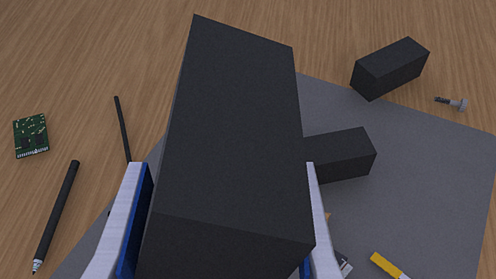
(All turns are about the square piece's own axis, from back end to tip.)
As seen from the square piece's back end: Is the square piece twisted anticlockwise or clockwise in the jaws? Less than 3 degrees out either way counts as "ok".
Clockwise

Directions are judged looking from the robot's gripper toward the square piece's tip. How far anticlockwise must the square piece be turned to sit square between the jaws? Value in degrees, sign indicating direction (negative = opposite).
20

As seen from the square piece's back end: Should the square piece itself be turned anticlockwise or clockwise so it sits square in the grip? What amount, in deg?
Anticlockwise, 20 degrees

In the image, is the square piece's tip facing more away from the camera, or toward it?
Away
